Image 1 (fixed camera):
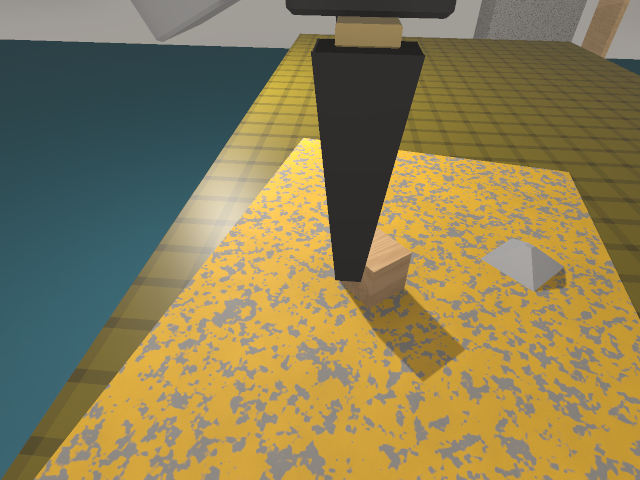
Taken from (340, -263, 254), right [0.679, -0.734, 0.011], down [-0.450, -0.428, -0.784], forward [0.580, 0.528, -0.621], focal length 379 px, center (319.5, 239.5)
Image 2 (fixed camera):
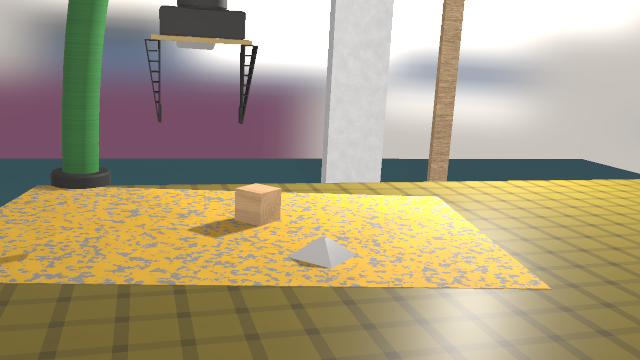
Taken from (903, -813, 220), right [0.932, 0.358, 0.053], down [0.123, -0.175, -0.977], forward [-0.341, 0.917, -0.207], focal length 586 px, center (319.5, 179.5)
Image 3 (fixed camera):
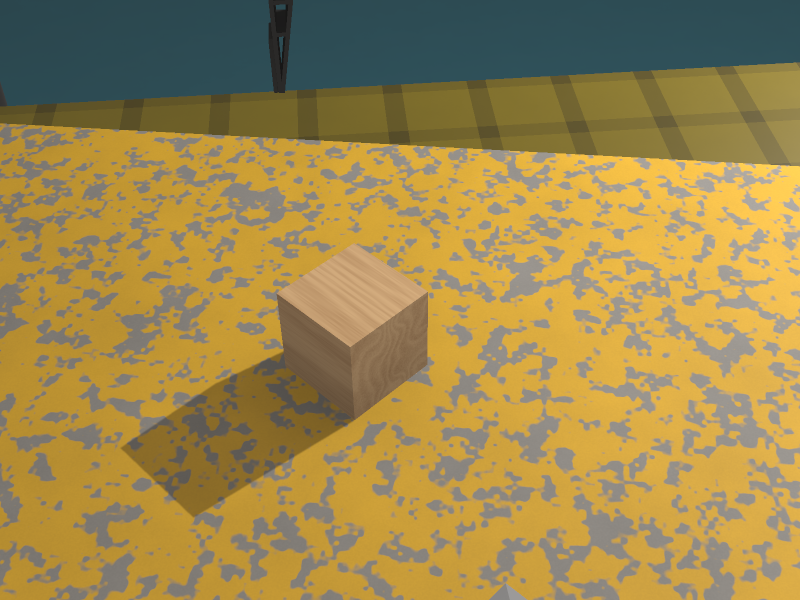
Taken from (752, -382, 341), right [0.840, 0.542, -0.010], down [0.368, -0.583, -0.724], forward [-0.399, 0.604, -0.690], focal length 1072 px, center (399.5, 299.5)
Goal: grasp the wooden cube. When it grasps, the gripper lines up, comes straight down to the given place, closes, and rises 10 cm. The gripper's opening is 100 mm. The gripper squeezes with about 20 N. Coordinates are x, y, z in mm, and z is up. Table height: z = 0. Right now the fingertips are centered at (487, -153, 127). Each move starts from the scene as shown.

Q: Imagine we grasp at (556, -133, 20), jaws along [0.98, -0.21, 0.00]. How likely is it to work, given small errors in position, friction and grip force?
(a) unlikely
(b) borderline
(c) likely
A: c

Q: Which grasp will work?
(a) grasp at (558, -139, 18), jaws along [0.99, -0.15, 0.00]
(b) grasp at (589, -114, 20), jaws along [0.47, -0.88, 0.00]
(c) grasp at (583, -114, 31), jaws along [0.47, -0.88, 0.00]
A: (a)

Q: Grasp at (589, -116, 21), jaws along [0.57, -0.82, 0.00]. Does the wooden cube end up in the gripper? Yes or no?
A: No

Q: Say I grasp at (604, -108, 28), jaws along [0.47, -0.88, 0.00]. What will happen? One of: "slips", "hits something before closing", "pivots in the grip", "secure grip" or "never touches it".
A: never touches it

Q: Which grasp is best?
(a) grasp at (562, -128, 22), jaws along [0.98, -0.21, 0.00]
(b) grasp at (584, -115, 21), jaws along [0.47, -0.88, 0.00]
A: (a)

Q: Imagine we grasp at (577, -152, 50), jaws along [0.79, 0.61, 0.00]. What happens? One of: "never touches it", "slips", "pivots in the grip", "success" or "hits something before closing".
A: never touches it

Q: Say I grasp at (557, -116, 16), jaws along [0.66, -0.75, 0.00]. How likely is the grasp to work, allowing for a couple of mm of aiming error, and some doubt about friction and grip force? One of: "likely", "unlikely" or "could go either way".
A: likely

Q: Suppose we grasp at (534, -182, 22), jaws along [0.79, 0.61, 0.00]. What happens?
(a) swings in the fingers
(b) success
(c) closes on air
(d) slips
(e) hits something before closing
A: e
